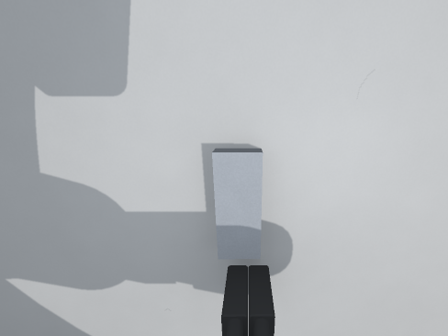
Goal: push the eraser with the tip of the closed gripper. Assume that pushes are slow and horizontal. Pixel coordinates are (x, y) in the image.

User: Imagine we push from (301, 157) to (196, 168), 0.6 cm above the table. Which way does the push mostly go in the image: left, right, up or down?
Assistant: left

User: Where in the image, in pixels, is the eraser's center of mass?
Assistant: (238, 205)

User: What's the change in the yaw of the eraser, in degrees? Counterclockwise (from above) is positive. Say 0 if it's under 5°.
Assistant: 64
